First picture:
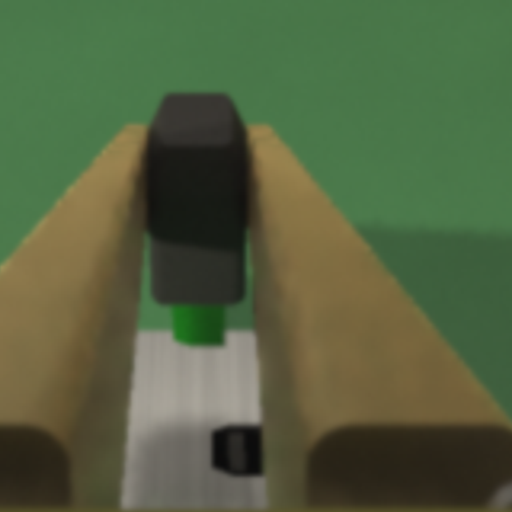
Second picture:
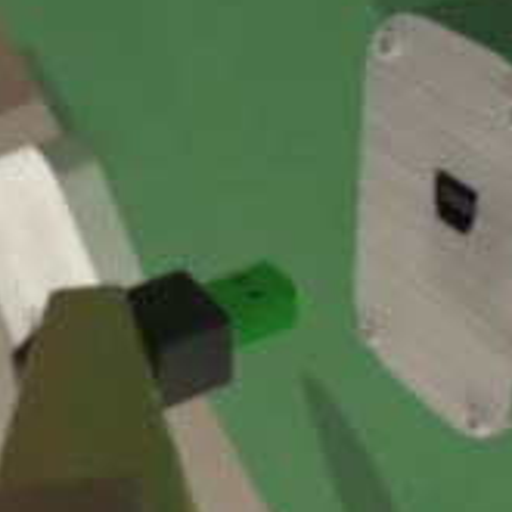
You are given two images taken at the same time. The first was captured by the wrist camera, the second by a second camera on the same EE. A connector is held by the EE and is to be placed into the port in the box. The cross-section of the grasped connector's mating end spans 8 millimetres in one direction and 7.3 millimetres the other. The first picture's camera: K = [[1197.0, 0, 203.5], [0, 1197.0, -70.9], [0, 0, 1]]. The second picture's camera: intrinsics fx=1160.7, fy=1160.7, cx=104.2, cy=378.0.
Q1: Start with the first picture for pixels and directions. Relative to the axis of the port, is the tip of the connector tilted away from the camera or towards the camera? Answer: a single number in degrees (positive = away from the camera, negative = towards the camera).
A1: -1.4
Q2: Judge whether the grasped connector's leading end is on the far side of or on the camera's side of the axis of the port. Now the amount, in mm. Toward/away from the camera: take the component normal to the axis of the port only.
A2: Far side, 1.8 mm
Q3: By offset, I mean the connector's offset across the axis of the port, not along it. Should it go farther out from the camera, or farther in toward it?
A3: Farther in toward the camera, 1.8 mm.
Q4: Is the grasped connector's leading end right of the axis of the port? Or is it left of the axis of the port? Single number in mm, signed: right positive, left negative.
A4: -5.7
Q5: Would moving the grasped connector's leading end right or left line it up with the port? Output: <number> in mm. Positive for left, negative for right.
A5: -5.7
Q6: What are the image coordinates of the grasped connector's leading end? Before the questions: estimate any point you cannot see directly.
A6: (199, 325)
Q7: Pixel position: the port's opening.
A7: (236, 449)
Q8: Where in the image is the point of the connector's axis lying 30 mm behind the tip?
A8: (197, 168)
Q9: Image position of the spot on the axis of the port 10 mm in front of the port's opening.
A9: (237, 409)
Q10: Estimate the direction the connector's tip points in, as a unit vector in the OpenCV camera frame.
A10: [0.01, 0.84, 0.55]
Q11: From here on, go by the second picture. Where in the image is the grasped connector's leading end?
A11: (284, 294)
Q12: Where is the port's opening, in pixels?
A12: (454, 203)
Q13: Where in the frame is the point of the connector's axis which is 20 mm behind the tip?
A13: (155, 345)
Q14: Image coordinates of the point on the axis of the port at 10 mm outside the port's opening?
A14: (395, 226)
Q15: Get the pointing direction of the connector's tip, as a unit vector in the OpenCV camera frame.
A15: [0.90, -0.35, 0.27]
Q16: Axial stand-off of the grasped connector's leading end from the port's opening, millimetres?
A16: 27.0 mm
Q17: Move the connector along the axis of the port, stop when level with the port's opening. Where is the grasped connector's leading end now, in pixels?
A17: (441, 230)
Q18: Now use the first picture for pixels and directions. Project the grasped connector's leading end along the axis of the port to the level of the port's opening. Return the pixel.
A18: (199, 437)
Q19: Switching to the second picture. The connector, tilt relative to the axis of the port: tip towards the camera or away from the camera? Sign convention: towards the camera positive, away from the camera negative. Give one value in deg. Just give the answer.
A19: +1.3
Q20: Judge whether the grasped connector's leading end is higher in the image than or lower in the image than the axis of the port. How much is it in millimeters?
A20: Lower, 3.0 mm
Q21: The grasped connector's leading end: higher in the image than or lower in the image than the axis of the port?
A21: Lower
